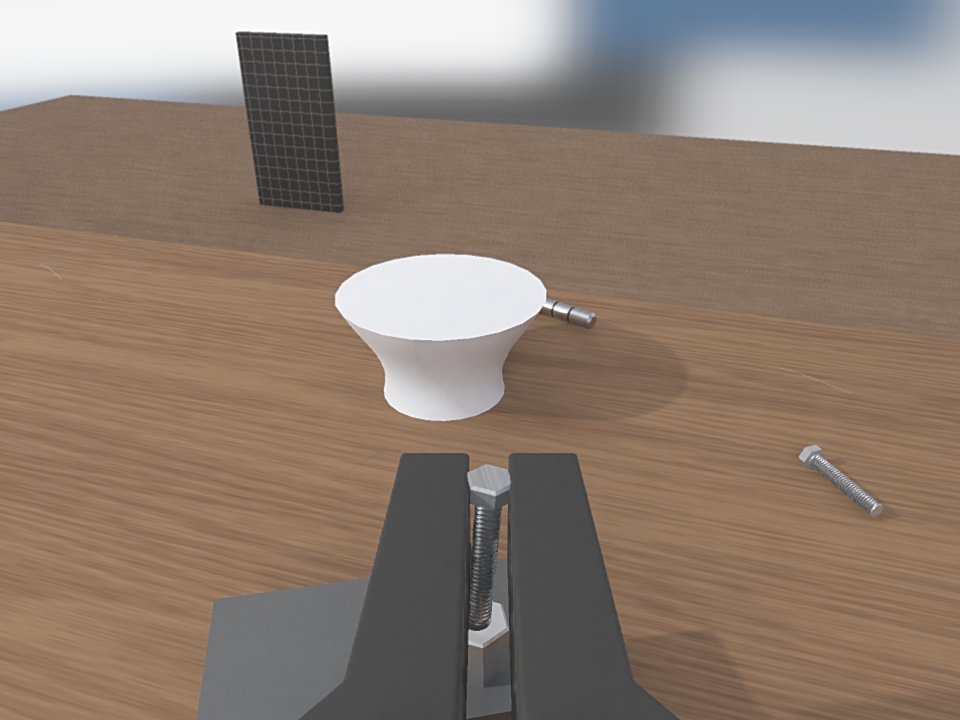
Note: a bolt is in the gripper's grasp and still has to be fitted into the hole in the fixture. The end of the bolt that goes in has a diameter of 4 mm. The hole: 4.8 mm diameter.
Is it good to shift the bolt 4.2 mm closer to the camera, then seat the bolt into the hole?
No. That move goes the wrong way. Swing the bolt's top 4° left, pivoting on its lower end. Move the bolt 4.2 mm farther from the camera. Then push it straight in.
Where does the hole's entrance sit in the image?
(476, 619)
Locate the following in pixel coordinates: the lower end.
(478, 616)
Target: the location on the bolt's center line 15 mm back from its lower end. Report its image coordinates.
(485, 542)
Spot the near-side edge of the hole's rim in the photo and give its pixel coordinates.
(476, 631)
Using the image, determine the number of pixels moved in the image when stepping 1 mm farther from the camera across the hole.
4.7
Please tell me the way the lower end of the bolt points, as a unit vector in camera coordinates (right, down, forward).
[-0.07, 0.87, 0.48]
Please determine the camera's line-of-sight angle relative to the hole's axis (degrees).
43
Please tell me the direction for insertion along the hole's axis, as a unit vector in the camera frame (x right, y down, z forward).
[0.00, 0.88, 0.48]
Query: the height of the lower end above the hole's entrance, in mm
5.1
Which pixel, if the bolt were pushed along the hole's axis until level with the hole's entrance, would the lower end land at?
(478, 640)
